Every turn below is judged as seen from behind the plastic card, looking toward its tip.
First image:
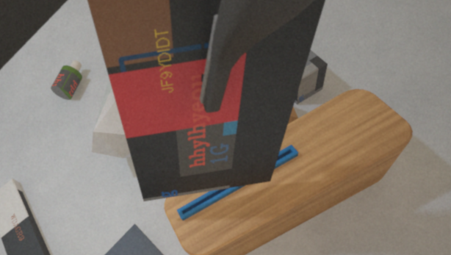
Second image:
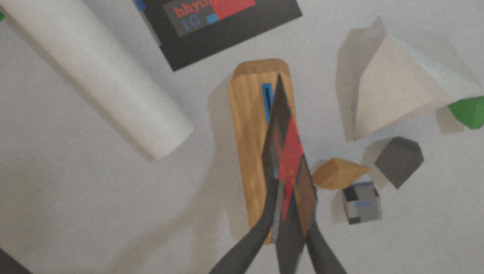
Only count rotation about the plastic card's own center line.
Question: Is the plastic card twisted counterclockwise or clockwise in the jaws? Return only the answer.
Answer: Clockwise
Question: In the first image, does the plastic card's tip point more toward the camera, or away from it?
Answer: Away
